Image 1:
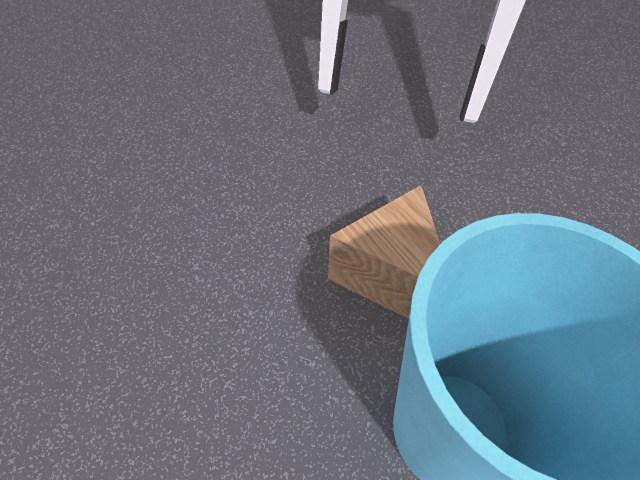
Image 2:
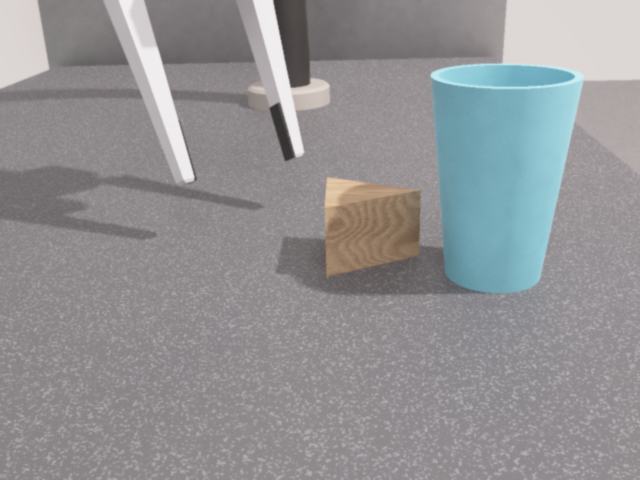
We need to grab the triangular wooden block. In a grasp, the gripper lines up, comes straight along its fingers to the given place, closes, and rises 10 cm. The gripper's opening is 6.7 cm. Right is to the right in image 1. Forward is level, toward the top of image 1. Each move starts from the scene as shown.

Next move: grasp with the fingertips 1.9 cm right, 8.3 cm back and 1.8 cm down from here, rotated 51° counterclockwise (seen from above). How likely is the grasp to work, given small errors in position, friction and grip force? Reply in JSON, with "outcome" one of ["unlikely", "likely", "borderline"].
{"outcome": "unlikely"}

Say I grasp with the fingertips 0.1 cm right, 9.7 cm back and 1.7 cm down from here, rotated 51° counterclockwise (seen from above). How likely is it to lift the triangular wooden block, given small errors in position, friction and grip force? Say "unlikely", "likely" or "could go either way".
could go either way

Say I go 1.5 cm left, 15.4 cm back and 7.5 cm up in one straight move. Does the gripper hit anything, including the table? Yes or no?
Yes

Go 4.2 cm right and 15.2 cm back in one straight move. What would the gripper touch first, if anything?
The triangular wooden block
